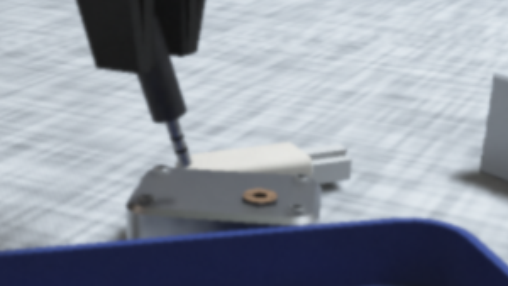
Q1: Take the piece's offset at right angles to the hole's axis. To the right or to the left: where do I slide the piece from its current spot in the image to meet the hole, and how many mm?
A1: To the right, 19 mm
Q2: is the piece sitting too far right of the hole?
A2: no
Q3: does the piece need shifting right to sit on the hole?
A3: yes
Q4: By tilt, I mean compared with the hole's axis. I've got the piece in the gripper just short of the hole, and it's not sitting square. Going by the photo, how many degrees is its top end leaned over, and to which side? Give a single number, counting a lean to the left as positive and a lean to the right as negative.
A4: 16.8°
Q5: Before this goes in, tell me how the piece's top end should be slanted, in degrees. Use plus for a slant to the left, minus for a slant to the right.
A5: -16.8°
